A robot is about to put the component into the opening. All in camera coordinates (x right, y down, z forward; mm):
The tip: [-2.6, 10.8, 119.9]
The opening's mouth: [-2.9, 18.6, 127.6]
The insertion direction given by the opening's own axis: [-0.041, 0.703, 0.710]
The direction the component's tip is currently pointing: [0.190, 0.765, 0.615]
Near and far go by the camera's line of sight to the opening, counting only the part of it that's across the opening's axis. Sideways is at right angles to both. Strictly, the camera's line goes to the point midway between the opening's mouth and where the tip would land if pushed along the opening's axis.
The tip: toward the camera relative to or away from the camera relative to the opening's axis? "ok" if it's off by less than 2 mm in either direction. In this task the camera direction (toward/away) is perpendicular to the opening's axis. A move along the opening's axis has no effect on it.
ok
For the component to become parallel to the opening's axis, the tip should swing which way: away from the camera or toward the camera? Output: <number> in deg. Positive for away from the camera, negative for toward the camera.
6
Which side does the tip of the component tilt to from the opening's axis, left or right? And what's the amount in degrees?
Right, 13 degrees
